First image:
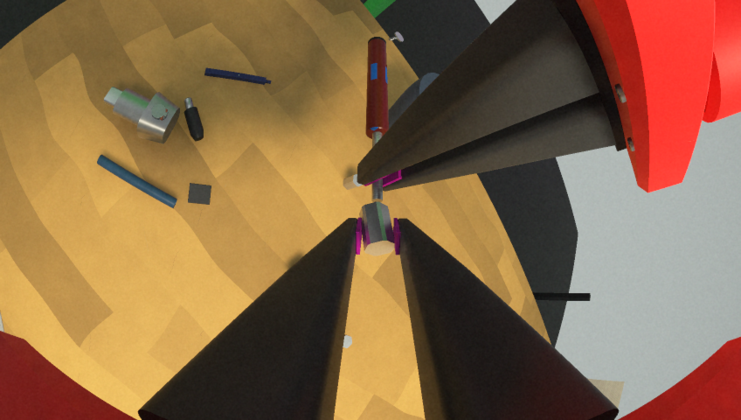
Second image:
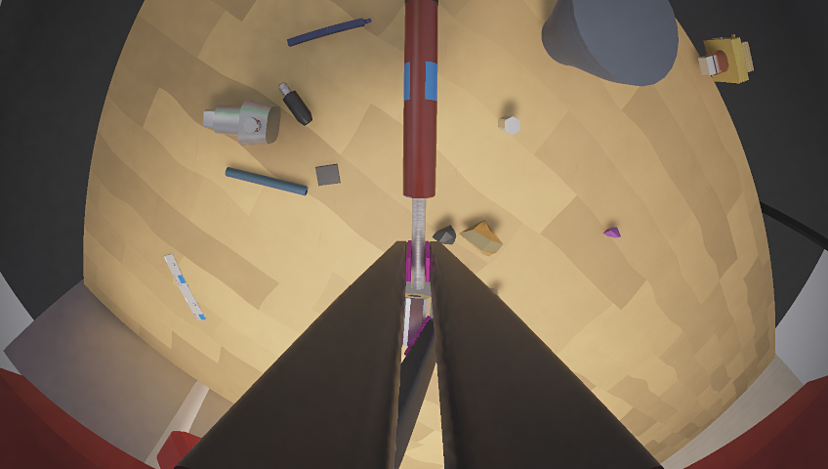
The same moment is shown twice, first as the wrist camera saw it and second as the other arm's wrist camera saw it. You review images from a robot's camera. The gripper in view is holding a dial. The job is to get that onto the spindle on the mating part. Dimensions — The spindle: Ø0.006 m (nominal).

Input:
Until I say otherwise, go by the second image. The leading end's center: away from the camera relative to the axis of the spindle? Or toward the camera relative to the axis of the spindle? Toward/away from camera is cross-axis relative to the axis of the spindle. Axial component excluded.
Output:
away
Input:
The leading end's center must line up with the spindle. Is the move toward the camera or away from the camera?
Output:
toward
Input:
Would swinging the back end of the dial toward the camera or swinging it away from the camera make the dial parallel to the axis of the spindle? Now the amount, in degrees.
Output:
away, 19°
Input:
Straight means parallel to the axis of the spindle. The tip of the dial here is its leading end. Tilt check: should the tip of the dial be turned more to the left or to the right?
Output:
left
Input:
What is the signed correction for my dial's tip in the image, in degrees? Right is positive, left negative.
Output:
-3°
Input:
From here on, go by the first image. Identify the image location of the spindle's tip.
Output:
(377, 200)
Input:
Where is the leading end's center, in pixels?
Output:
(373, 210)
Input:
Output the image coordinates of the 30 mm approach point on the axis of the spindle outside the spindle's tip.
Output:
(376, 256)
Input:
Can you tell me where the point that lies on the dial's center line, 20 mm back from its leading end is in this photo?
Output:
(379, 243)
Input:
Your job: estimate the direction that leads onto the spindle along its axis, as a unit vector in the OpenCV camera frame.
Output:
[0.01, -0.95, 0.31]
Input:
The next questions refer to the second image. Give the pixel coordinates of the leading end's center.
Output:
(414, 295)
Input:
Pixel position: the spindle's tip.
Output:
(417, 286)
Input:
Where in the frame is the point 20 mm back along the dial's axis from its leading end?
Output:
(411, 336)
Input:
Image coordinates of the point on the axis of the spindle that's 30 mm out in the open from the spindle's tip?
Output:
(416, 339)
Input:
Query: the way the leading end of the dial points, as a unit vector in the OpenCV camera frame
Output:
[0.08, -1.00, 0.04]
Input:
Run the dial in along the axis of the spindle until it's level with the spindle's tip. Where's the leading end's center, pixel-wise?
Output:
(414, 285)
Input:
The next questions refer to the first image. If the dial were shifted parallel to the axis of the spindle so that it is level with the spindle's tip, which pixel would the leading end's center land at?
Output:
(373, 200)
